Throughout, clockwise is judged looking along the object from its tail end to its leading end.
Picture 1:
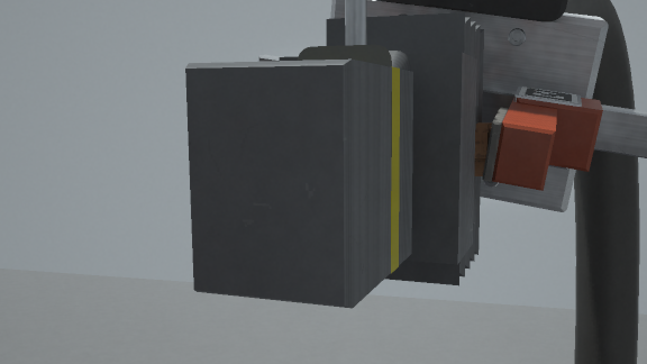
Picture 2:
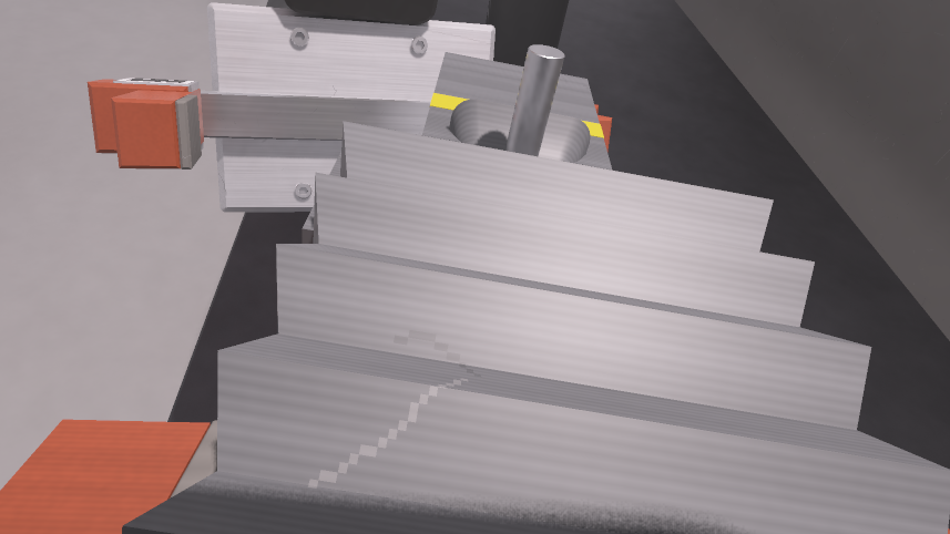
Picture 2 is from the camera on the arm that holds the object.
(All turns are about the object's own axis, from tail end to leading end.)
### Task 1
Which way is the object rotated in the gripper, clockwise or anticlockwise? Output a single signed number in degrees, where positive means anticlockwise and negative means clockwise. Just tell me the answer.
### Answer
-9

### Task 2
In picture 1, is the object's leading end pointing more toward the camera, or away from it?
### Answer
toward
